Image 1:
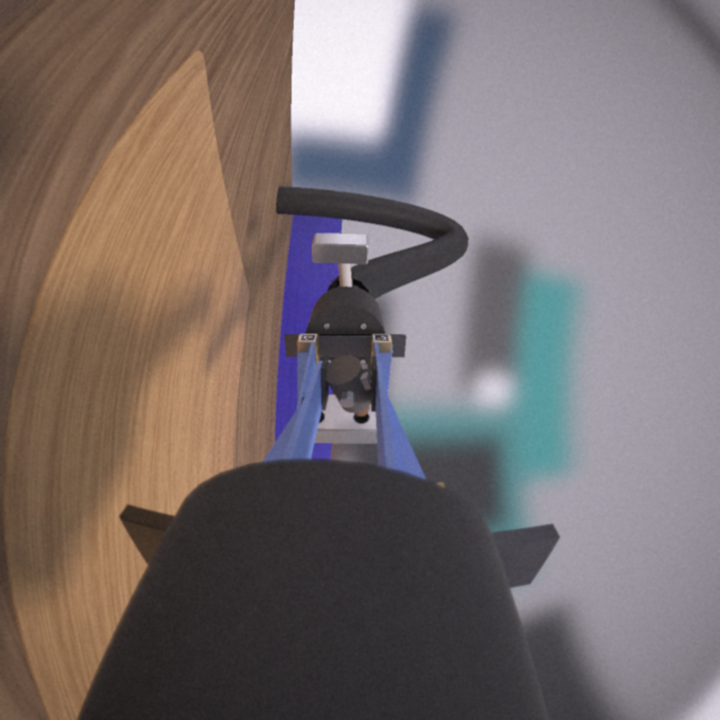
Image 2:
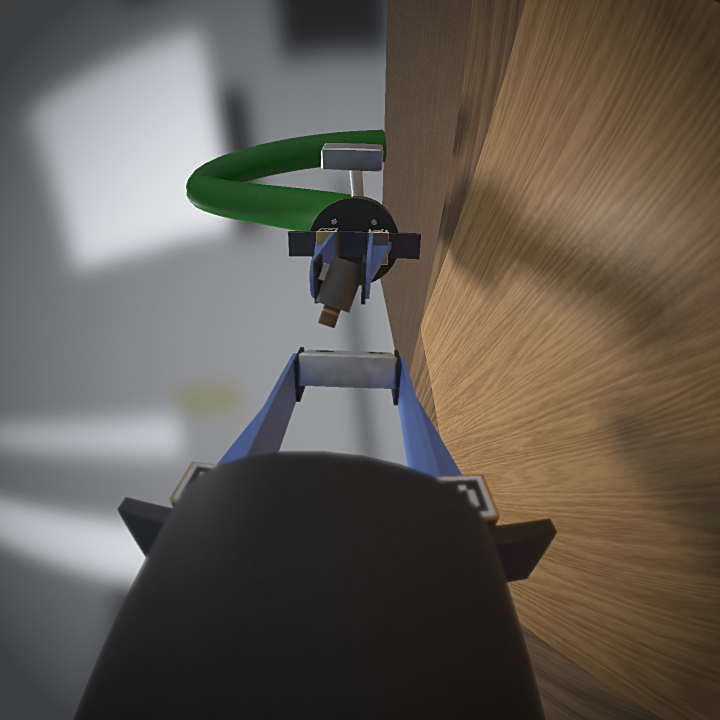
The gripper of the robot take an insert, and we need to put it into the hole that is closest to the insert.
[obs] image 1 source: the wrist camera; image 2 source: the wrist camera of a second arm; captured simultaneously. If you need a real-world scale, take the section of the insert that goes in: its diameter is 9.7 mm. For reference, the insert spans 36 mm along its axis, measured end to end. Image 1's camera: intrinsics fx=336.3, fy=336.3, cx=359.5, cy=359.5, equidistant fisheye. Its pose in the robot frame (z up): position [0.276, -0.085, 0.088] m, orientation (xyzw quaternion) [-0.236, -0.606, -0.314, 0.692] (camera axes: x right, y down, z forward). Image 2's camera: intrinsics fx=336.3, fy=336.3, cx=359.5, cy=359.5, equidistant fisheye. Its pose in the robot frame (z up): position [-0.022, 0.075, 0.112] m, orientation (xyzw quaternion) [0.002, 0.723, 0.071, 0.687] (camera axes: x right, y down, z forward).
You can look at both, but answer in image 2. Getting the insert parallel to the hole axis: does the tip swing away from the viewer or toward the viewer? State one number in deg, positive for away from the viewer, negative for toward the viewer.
-3
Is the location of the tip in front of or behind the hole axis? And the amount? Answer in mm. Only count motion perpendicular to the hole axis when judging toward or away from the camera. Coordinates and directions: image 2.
behind, 4.0 mm
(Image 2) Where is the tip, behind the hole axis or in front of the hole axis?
behind
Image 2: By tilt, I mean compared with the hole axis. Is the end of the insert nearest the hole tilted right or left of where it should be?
left
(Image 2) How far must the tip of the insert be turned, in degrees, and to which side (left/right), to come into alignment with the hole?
17 degrees, right
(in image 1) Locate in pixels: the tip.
(362, 409)
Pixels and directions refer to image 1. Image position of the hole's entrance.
(361, 417)
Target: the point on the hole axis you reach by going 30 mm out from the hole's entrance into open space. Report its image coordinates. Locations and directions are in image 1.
(362, 386)
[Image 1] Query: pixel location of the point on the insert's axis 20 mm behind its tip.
(351, 388)
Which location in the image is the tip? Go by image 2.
(326, 325)
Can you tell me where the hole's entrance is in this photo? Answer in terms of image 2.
(324, 351)
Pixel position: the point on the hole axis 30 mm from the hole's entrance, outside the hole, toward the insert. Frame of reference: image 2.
(326, 295)
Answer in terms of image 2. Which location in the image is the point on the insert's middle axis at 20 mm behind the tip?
(338, 291)
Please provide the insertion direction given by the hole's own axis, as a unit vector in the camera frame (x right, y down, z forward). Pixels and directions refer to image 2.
[-0.03, 1.00, 0.09]
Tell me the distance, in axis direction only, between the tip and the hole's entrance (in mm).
13.9 mm
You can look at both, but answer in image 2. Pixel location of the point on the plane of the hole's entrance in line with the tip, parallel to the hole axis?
(325, 350)
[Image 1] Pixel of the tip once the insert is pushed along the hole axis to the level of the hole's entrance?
(361, 422)
